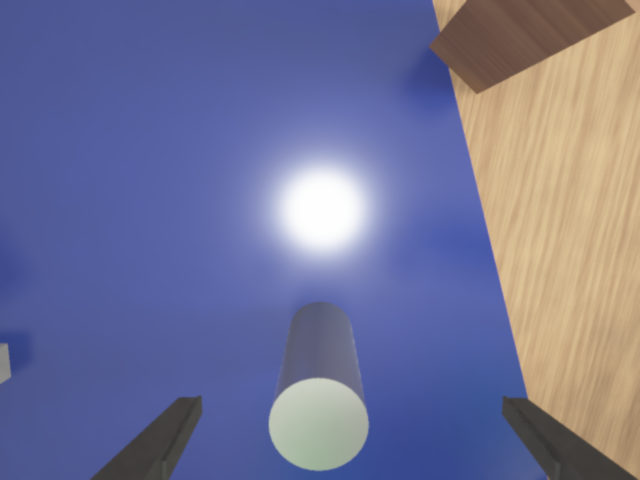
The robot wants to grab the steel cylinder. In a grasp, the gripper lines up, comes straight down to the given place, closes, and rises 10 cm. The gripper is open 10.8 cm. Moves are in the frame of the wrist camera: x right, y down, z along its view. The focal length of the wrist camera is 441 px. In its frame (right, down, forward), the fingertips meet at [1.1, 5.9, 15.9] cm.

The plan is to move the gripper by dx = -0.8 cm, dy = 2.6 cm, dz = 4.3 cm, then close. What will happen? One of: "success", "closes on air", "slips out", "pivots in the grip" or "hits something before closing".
slips out
